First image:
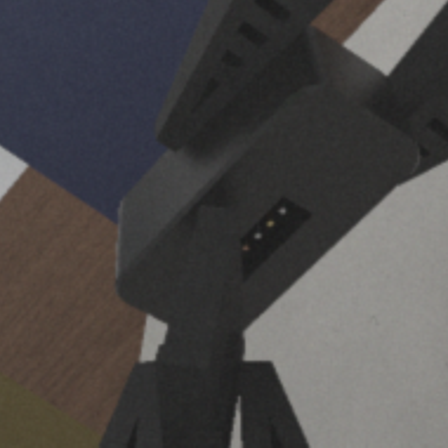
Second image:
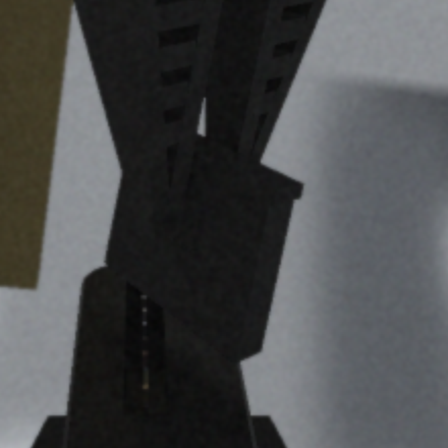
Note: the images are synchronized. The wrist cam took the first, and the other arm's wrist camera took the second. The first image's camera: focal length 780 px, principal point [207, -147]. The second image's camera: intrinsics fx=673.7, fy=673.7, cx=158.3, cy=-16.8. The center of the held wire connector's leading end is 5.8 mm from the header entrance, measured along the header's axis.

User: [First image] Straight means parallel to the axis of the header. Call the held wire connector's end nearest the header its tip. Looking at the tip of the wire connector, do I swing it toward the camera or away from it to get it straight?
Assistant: Toward
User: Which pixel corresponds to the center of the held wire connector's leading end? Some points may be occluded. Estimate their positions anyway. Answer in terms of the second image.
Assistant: [176, 305]
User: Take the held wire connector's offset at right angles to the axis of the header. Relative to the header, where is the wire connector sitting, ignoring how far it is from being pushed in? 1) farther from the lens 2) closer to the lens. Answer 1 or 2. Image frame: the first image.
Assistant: 2
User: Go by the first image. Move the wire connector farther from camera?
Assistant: Yes
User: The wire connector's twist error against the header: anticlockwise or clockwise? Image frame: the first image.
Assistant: The twist error is anticlockwise.
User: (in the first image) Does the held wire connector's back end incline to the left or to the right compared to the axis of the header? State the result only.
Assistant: Left
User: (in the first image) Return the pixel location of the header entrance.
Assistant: [240, 262]
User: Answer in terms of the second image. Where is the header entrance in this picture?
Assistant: [145, 336]
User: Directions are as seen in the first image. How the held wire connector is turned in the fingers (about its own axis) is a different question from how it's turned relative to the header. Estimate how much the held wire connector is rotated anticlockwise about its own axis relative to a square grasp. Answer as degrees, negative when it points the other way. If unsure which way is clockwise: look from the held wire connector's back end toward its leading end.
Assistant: 2
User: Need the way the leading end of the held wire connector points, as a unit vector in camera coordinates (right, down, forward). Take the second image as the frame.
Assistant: [-0.19, 0.98, 0.07]
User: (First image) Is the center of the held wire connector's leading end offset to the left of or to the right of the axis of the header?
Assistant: Left
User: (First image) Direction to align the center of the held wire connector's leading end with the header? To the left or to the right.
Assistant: Right
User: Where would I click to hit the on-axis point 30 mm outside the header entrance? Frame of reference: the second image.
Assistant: [143, 149]
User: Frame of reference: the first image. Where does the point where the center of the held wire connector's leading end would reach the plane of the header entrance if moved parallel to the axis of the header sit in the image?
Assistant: [221, 246]
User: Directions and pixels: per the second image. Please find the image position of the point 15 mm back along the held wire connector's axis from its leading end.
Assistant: [196, 206]
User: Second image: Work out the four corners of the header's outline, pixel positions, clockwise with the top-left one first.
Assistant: [125, 276], [161, 275], [170, 415], [123, 416]
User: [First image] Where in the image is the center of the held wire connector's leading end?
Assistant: [224, 279]
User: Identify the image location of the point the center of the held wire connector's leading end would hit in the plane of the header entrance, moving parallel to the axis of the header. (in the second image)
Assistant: [175, 340]
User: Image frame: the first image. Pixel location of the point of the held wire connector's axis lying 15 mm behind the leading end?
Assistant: [202, 379]
